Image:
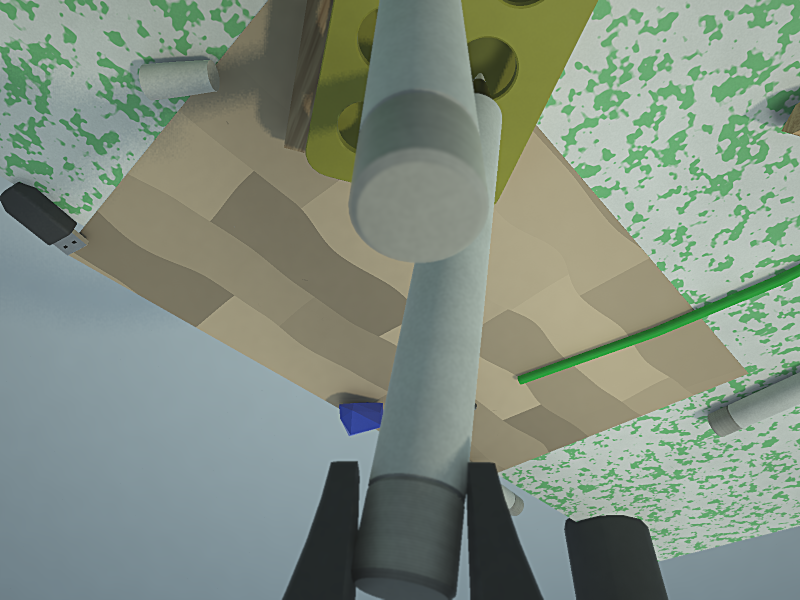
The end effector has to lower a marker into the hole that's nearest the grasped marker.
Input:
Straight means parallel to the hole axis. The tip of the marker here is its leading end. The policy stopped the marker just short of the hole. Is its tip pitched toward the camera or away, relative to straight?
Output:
Its tip is pitched toward the camera.

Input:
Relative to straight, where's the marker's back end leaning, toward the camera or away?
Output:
It's leaning away from the camera.

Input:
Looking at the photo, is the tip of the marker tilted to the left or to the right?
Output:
To the right.

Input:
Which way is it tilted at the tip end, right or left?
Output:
right

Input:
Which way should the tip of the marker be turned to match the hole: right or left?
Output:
Left

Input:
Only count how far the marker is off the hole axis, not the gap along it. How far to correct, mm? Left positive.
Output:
-1 mm

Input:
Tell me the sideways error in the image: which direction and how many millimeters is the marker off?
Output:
Left, 1 mm
